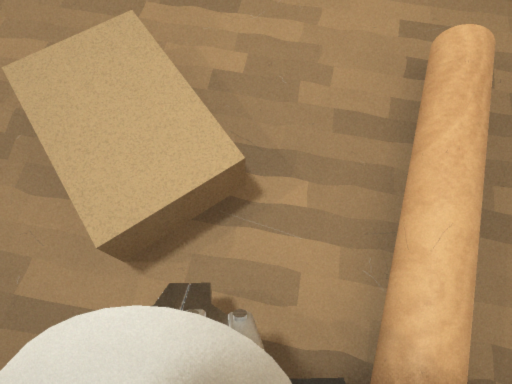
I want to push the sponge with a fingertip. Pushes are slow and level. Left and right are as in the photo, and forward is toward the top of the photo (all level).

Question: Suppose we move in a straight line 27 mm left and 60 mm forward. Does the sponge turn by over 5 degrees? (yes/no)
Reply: no

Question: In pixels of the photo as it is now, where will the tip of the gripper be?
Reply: (141, 170)

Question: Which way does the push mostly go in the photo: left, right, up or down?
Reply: up

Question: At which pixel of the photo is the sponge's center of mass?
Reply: (128, 128)
